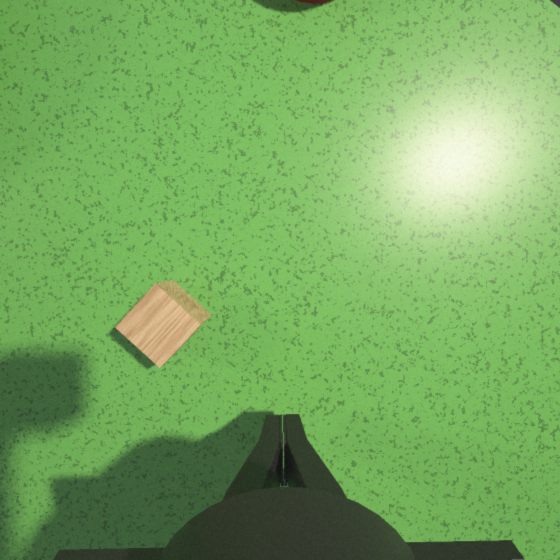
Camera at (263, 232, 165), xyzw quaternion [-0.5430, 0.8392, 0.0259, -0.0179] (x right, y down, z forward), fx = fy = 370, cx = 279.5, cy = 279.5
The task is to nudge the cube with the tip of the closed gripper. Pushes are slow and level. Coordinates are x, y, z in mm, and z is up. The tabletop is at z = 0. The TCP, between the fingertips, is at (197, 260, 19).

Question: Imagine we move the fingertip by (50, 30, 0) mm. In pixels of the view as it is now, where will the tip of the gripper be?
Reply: (161, 352)

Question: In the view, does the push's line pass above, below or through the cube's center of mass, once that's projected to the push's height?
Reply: Below it

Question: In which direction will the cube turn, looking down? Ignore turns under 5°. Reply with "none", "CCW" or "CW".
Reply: CW
